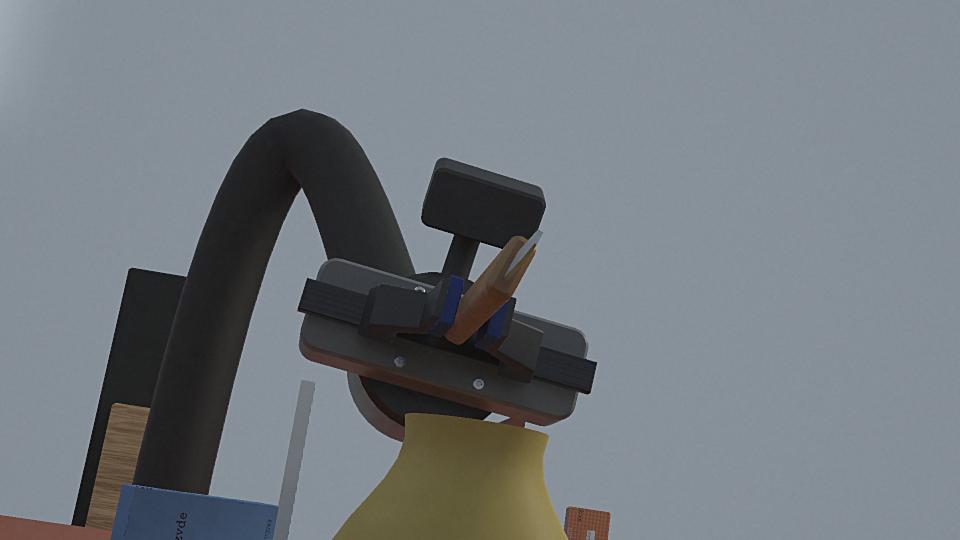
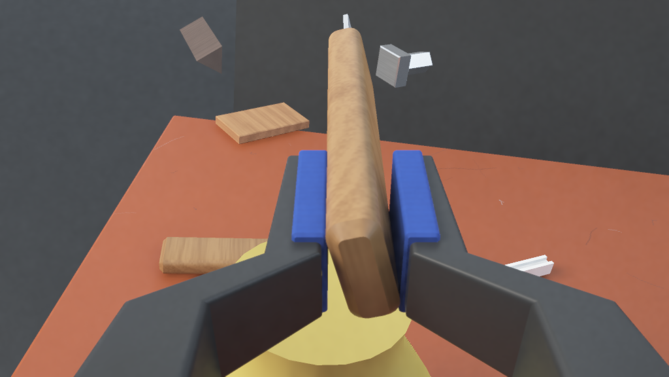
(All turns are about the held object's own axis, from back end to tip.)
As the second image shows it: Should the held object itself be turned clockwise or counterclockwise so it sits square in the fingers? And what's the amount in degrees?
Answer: 14 deg clockwise

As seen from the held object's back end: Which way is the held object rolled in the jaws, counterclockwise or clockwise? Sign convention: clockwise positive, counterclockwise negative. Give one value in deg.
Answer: -14

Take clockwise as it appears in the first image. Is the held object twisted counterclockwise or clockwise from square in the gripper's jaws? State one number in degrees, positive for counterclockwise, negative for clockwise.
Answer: -14
